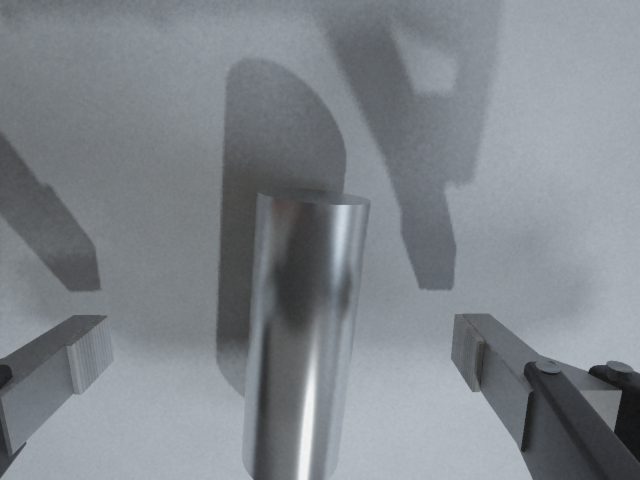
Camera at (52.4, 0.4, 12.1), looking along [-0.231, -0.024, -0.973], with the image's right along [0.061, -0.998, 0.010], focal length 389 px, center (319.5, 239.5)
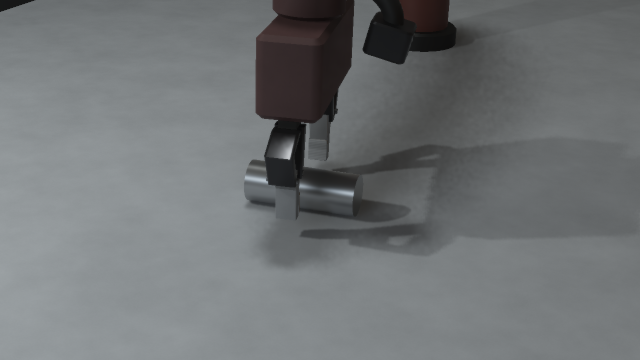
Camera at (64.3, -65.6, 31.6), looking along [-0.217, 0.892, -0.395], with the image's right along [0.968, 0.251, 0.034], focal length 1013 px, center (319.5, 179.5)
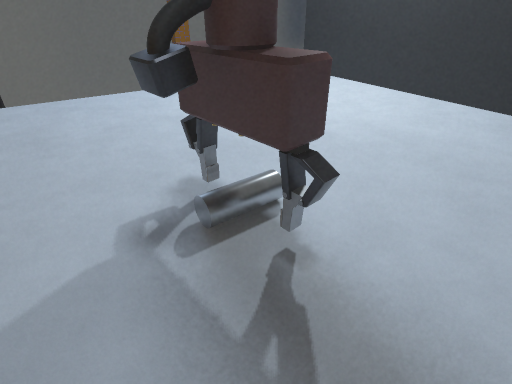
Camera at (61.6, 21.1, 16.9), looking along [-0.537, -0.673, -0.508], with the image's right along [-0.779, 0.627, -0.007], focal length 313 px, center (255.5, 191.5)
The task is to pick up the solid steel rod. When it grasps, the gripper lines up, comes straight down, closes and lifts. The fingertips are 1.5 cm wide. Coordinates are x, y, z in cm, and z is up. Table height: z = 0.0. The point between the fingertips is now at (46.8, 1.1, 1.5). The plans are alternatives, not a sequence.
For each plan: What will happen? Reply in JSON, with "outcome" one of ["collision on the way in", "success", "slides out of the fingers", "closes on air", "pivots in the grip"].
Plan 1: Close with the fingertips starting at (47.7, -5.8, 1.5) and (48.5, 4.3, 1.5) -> {"outcome": "success"}
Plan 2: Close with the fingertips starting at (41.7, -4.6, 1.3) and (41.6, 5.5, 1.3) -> {"outcome": "closes on air"}
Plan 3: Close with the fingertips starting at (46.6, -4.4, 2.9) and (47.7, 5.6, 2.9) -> {"outcome": "slides out of the fingers"}
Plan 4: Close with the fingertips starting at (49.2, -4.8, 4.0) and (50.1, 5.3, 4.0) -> {"outcome": "closes on air"}
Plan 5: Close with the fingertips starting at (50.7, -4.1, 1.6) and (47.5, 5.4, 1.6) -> {"outcome": "pivots in the grip"}
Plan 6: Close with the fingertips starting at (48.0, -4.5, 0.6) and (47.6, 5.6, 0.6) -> {"outcome": "success"}
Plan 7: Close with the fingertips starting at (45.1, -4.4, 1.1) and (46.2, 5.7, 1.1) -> {"outcome": "success"}
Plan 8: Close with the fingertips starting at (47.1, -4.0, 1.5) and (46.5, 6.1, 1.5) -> {"outcome": "success"}
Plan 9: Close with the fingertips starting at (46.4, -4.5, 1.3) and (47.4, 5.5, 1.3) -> {"outcome": "success"}
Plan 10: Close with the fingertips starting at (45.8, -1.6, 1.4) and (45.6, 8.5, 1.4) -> {"outcome": "success"}
